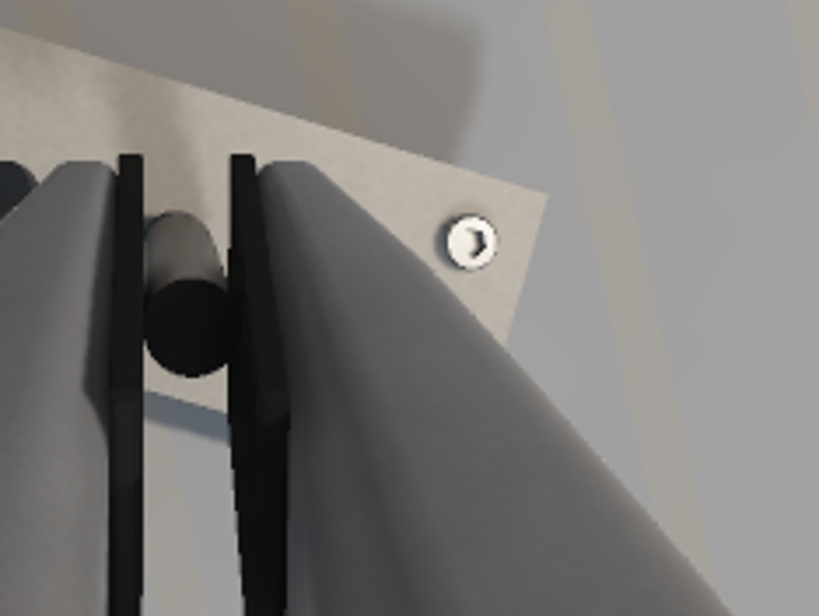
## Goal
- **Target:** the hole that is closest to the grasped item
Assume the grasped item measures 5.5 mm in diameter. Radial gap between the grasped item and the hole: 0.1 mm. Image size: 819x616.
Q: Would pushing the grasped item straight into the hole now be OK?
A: Not yet. Swing the grasped item's tail end 10° to the right, pivoting on its tip. Then slide it straight in.
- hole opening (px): (175, 247)
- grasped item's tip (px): (179, 248)
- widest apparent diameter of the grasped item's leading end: 71 px
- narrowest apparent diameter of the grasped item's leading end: 70 px
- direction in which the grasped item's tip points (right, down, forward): [0.00, 0.01, 1.00]
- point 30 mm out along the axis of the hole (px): (257, 286)
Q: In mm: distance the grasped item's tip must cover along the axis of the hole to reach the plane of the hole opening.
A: Hard to tell when looking along the axis: probably 0 to 14 mm. A side view would help.
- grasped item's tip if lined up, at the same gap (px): (179, 249)
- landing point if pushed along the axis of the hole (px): (174, 246)
